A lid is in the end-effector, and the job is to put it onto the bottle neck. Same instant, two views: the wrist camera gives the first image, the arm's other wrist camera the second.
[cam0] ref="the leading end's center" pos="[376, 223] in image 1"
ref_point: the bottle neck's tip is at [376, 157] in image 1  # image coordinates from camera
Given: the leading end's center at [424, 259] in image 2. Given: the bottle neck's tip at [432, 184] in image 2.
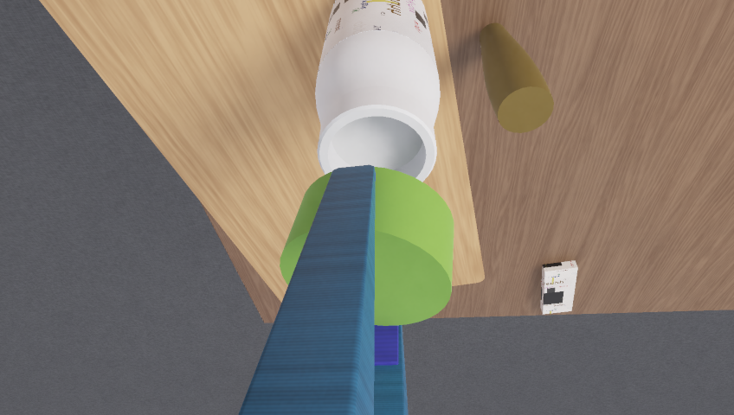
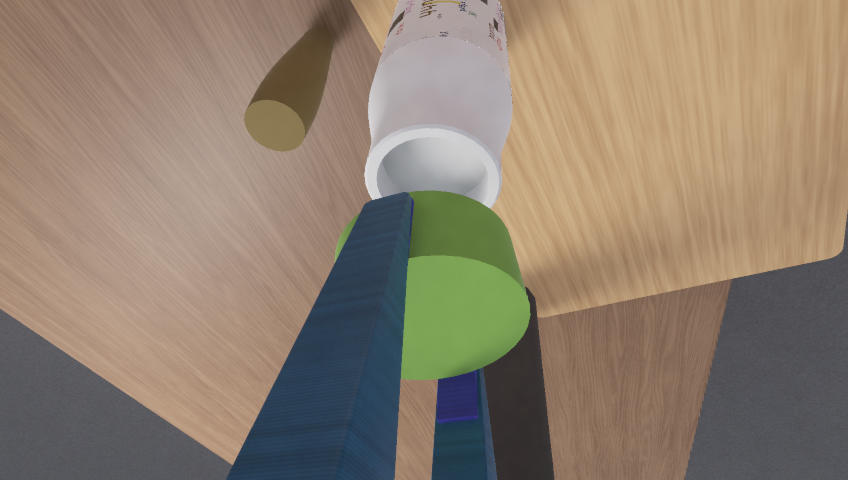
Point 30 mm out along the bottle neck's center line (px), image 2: [426, 242]
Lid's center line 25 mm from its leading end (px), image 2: [430, 323]
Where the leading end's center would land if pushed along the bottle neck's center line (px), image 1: [376, 157]
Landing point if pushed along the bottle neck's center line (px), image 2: [432, 183]
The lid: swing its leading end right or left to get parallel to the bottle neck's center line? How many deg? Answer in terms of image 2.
Right, 8°
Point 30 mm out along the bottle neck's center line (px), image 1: [376, 207]
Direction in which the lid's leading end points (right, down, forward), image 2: [-0.07, -0.67, 0.74]
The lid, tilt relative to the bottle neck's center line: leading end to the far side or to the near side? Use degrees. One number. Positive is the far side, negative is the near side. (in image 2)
4
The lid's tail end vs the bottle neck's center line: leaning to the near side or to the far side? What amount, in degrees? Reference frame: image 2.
Near side, 4°
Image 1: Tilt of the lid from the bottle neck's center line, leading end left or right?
Right
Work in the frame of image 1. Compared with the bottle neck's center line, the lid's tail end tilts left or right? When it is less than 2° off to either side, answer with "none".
Left
